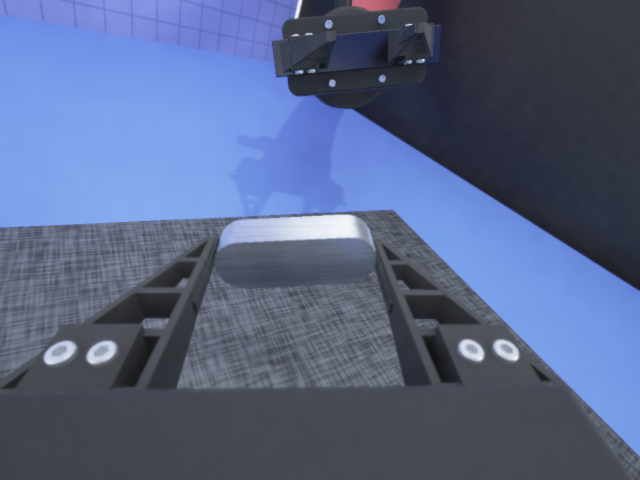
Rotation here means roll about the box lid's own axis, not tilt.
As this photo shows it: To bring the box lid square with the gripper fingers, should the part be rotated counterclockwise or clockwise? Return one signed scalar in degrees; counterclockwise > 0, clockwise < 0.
-4.7
